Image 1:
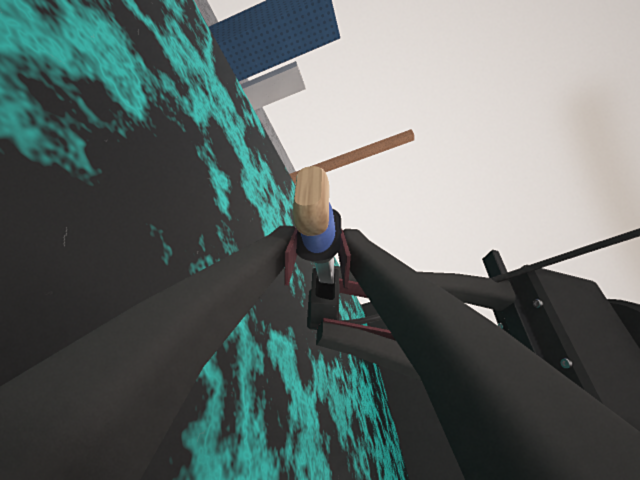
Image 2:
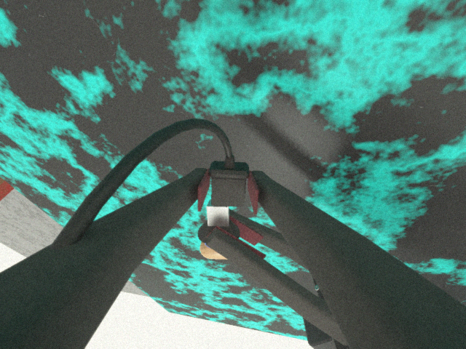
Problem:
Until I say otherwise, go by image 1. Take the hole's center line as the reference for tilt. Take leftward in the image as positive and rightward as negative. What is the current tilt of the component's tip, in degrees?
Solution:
-10°
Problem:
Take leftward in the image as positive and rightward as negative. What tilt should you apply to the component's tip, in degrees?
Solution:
10°
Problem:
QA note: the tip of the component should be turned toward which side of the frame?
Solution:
Left
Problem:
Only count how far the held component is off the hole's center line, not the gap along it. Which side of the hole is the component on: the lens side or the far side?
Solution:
the far side
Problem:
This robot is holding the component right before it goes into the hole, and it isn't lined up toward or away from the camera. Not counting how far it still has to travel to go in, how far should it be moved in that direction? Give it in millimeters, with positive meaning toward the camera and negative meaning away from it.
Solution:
+6.2 mm
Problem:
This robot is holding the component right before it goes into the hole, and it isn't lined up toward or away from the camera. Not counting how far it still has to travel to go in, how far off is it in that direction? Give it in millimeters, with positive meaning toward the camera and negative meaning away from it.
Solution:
-6.2 mm
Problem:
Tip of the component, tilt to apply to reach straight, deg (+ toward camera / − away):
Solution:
2°
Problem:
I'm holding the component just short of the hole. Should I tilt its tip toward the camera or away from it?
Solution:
Toward the camera.
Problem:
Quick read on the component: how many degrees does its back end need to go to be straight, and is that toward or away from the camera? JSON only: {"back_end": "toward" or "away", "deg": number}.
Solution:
{"back_end": "away", "deg": 2}
